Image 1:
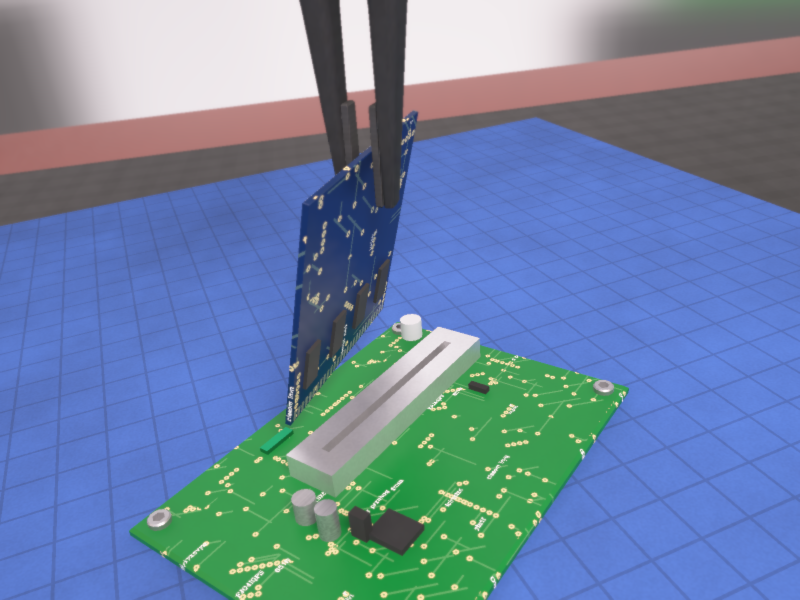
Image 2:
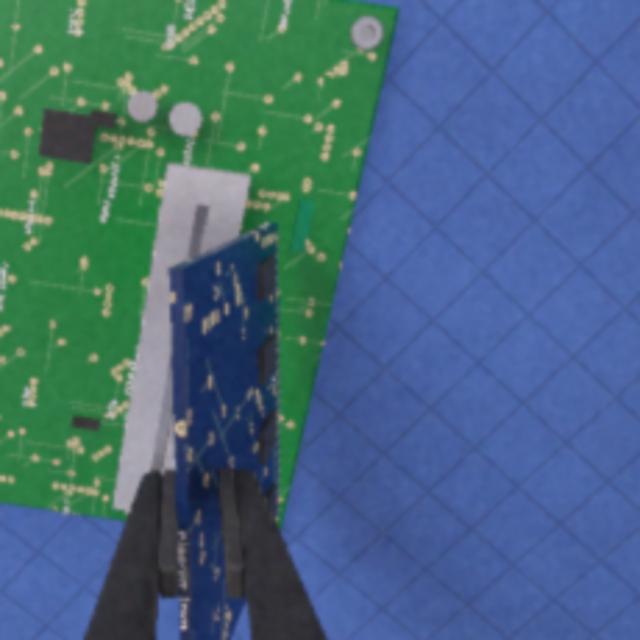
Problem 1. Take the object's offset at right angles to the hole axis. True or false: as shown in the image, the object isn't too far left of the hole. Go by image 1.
False

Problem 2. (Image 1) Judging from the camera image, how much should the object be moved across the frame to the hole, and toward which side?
14 mm toward the right

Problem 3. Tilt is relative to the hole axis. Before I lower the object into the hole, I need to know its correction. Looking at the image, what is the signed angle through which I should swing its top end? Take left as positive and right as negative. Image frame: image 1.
12°

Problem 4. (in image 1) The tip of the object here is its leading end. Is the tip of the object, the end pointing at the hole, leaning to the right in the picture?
No

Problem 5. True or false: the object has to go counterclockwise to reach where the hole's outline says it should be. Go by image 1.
False.

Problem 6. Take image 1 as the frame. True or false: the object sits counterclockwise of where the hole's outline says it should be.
True.

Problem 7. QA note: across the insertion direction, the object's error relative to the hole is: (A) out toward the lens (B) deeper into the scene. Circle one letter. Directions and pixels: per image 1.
B

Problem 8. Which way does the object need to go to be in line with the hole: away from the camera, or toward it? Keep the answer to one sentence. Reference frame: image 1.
It needs to go toward the camera.

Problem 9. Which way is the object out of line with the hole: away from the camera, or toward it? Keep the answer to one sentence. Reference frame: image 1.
It is out of line away from the camera.

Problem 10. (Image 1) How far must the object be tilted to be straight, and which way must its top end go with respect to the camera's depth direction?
13 degrees, top end away from the camera

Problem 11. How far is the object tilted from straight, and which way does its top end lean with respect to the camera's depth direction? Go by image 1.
13 degrees, top end toward the camera
